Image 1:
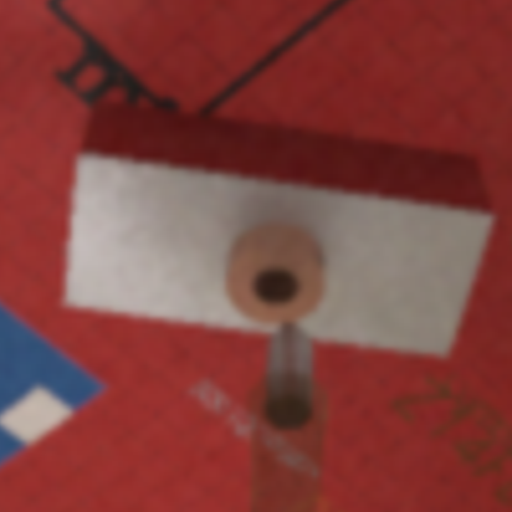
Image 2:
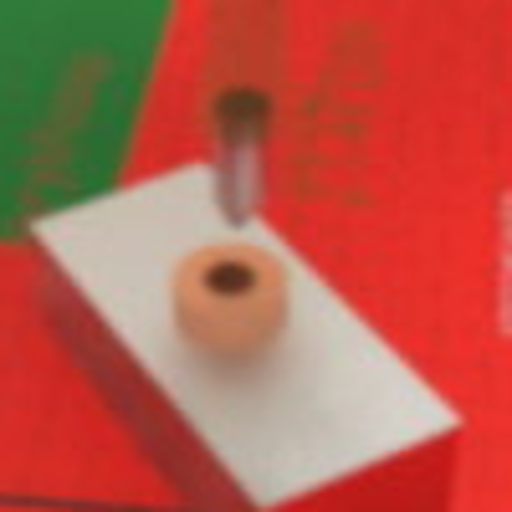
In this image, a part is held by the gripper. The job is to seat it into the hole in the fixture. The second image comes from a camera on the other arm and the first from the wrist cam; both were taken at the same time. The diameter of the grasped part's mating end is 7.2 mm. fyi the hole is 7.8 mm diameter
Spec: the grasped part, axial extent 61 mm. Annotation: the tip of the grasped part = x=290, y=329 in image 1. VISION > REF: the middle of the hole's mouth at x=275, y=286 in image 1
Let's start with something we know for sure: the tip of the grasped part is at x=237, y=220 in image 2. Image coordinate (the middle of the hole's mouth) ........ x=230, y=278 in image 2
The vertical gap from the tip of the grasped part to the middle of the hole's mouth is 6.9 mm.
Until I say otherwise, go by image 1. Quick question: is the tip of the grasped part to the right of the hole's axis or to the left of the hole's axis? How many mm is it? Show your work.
Tip at x=290, y=329, hole at x=275, y=286
Gap along the axis ≈ 6.9 mm
Pushed straight in, it lands at x=290, y=303
Its miss has a component of 14.5 px right
Scale that way ≈ 5.98 px/mm
Offset = 14.5 / 5.98 = 2.4 mm
Answer: Right, 2.4 mm

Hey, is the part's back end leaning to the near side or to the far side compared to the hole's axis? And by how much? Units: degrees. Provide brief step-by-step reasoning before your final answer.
If it were straight, the part would be seen about 39° from end-on
It's seen about 41° from end-on
Its back end leans 41 - 39 = 2° to the far side, so its tip points to the near side
Answer: Far side, 2°

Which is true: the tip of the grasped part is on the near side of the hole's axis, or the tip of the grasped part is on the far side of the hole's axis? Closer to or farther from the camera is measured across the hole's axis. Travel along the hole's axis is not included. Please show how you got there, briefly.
Image 1: tip at x=290, y=329, hole at x=275, y=286
Image 2: tip at x=237, y=220, hole at x=230, y=278
Let g be the gap along the axis, d the offset away from image 1's camera, and s the offset to the right in image 1
s ≈ 2.4 mm
In image 1 it looks 7.0 mm out along the axis: 0.6 g + 0.8 d - 0.01 s = 7.0
In image 2 it looks 1.2 mm across the axis (right is positive): 0.76 d - 0.65 s = 1.2
Solving: g = 6.9 mm, d = 3.6 mm
Answer: Far side
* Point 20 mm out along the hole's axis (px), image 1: x=275, y=364
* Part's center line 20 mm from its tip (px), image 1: x=287, y=416
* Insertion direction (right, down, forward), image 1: [0.01, -0.54, 0.84]
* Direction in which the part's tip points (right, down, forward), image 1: [0.04, -0.57, 0.82]
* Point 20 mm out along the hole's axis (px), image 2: x=228, y=161
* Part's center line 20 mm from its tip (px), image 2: x=243, y=99
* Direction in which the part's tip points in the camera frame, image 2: [0.00, 0.72, 0.70]
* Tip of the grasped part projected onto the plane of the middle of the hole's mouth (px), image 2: x=237, y=259
